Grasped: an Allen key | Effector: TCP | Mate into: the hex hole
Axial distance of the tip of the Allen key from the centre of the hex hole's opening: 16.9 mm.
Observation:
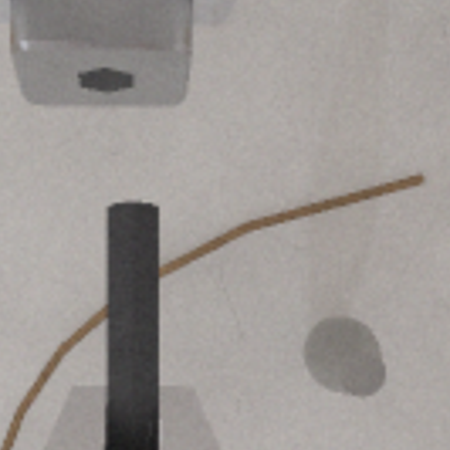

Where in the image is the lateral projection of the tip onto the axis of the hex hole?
[105, 213]

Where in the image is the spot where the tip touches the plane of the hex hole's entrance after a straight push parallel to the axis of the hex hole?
[133, 73]

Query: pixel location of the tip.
[133, 208]

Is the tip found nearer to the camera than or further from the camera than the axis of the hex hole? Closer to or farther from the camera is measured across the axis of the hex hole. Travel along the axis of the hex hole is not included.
Nearer

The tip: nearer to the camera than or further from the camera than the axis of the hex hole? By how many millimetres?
Nearer, 2.3 mm

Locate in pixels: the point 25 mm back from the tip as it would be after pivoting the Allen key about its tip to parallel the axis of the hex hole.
[132, 413]

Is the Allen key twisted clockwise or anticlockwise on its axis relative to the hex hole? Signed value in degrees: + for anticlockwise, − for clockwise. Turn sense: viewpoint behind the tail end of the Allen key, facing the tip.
0.0

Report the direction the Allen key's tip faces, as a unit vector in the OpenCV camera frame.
[0.00, -1.00, 0.07]

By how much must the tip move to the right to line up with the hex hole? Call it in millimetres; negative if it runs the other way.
-3.5

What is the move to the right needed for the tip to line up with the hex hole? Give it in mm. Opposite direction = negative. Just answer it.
-3.5

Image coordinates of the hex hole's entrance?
[106, 80]

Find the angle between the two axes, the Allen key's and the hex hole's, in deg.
0.0°
